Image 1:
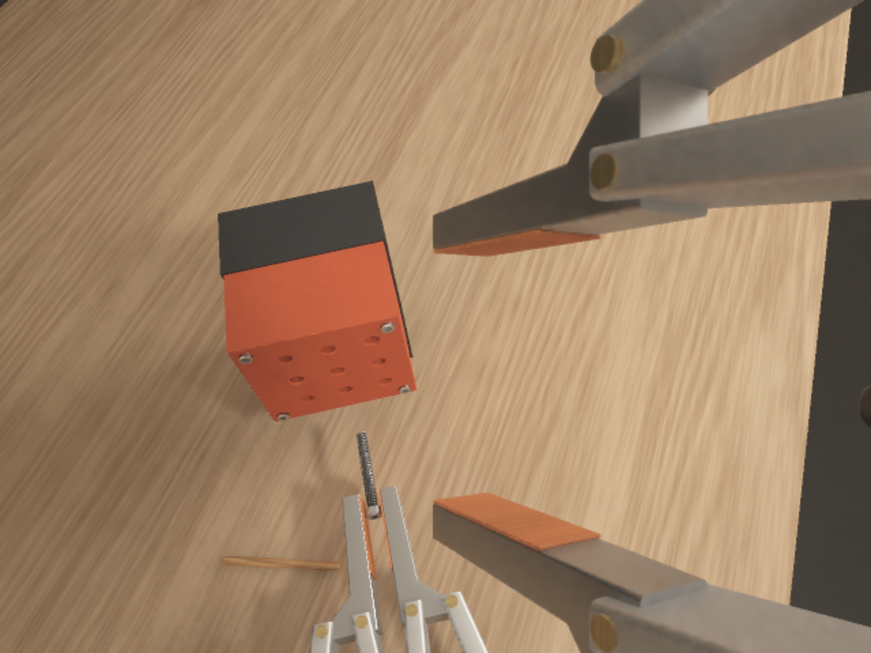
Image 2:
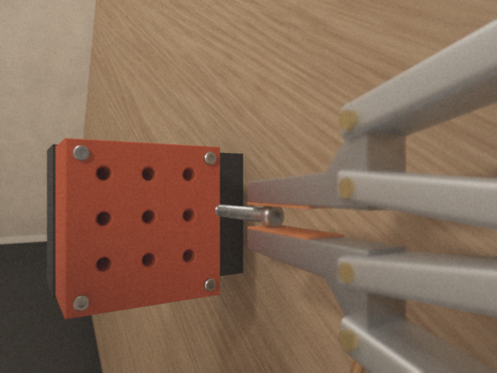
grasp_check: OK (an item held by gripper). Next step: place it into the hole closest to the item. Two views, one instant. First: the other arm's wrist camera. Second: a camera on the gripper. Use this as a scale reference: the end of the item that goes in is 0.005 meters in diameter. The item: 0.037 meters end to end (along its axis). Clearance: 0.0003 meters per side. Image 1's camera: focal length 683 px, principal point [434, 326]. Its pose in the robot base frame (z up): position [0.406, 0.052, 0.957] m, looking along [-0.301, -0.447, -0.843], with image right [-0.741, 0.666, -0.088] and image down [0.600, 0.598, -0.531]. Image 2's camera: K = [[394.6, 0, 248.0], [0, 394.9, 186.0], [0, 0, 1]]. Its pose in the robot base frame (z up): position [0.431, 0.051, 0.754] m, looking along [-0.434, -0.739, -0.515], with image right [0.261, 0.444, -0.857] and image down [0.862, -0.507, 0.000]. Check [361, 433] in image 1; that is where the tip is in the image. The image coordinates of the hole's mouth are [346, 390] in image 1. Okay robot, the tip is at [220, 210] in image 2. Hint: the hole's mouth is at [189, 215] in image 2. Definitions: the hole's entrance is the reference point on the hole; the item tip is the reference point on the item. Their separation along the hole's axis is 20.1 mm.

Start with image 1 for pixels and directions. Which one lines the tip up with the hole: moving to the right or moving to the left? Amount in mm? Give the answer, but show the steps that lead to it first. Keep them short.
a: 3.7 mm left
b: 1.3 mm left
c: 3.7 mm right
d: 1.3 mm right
Tip at [361, 433], hole at [346, 390]
Gap along the axis ≈ 20.1 mm
Pushed straight in, it lands at [355, 393]
Its miss has a component of 8.3 px to the right
Scale that way ≈ 2.24 px/mm
Offset = 8.3 / 2.24 = 3.7 mm
=> a

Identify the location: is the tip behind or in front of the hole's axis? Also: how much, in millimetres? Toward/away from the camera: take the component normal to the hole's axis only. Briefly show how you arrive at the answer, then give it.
Image 1: tip at [361, 433], hole at [346, 390]
Image 2: tip at [220, 210], hole at [189, 215]
Let g be the gap along the axis, d the offset away from image 1's camera, and s the offset to the right in image 1
s ≈ 3.7 mm
In image 1 it looks 19.7 mm out along the axis: 0.88 g + 0.48 d = 19.7
In image 2 it looks 11.7 mm out along the axis: 0.39 g + 0.92 d - 0.06 s = 11.7
Solving: g = 19.9 mm, d = 4.5 mm
=> Behind, 4.5 mm

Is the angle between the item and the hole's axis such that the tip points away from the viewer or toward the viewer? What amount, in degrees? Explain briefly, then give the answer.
If it were straight, the item would be seen about 65° from end-on
It's seen about 66° from end-on
Its back end leans 66 - 65 = 1° away from the viewer, so its tip points toward the viewer
=> Toward, 1°

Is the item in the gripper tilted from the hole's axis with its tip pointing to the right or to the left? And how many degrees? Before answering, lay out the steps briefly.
Tip at [361, 433]
30 mm back along its center line: [371, 499]
If it were straight, that would be at [371, 499]
The difference has a component of 0.0 px to the left
At about 2.43 px/mm, that's 0.0 / 2.43 = 0.0 mm
Its back end leans asin(0.0 / 30) = 0° that way
=> 0°
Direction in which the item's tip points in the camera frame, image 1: [-0.20, -0.83, 0.52]
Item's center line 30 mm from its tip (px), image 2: [262, 215]
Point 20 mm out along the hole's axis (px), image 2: [209, 218]
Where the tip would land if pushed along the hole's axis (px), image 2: [199, 208]

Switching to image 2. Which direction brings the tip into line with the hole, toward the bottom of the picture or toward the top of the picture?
Down
